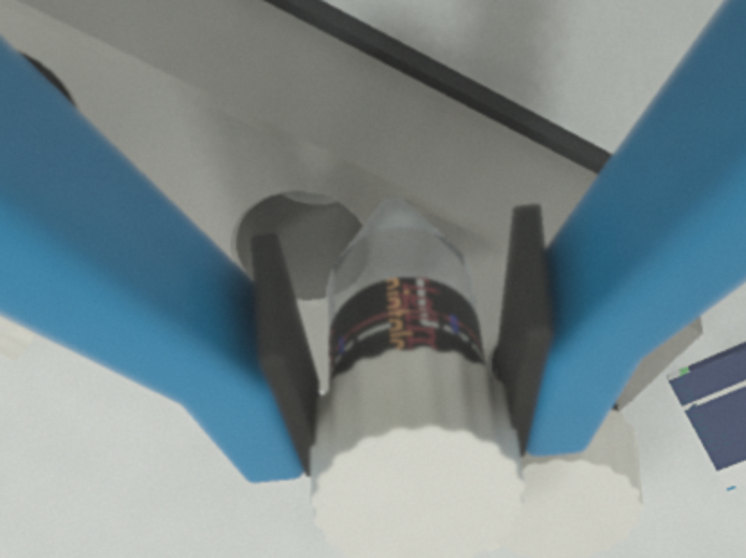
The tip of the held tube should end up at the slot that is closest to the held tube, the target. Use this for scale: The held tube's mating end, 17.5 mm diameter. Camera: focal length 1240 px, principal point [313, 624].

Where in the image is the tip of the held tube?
[393, 212]
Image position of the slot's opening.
[302, 251]
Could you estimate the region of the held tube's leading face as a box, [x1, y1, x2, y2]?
[376, 197, 410, 227]
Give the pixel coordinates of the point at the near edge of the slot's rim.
[305, 195]
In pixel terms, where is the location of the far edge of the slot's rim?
[298, 302]
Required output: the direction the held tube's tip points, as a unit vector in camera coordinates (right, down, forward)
[-0.01, -0.79, 0.61]
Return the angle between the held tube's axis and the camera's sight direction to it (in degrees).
34°
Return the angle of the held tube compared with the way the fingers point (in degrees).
61°
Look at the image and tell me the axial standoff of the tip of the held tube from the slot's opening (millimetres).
5.5 mm
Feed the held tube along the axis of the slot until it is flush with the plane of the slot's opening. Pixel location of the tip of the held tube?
[395, 185]
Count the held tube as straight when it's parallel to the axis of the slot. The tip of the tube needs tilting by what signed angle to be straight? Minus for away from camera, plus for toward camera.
+4°
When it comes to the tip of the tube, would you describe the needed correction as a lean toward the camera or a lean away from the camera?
Toward
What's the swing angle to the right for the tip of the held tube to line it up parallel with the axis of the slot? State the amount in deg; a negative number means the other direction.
5
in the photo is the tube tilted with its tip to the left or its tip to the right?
left
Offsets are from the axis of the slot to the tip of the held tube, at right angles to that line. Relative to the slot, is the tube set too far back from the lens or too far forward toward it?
Too far forward toward the lens, 12.1 mm.
